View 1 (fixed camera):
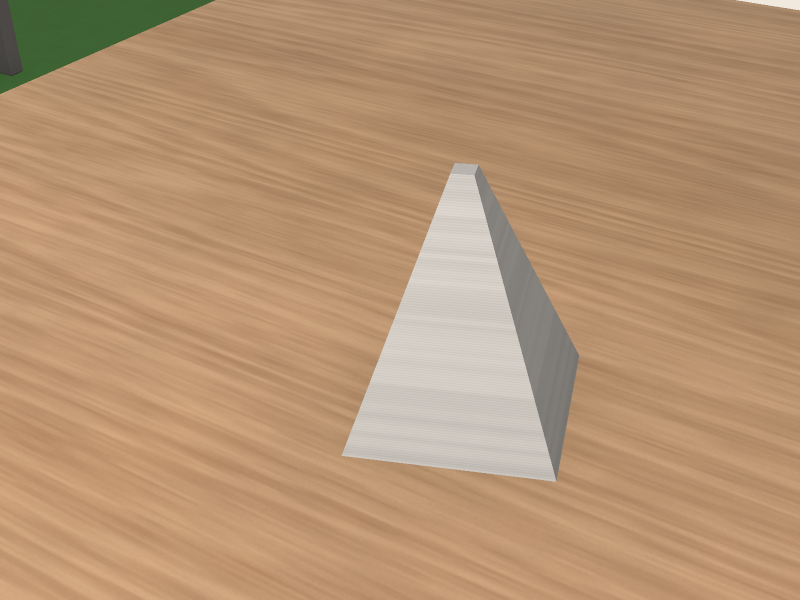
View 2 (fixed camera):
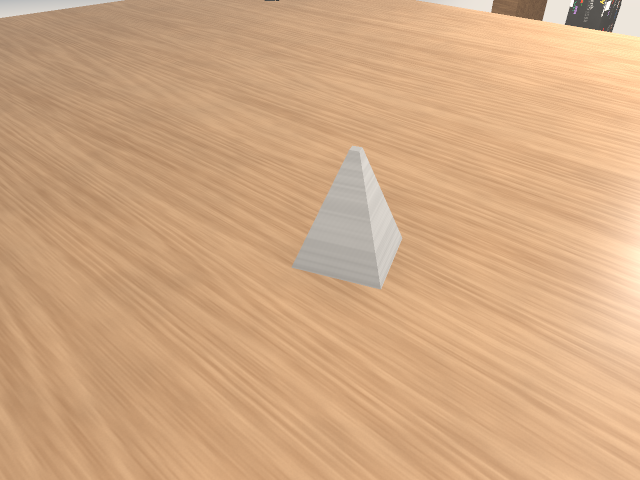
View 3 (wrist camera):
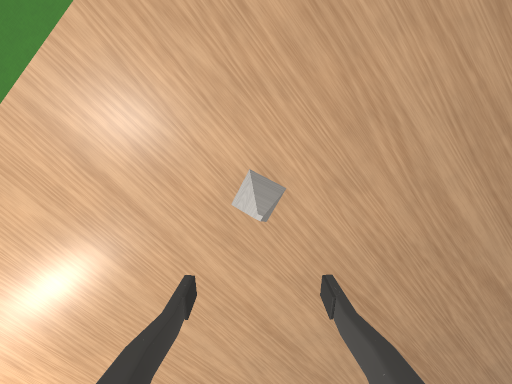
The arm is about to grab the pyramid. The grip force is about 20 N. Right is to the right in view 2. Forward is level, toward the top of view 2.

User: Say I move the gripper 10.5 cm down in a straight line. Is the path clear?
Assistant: Yes.
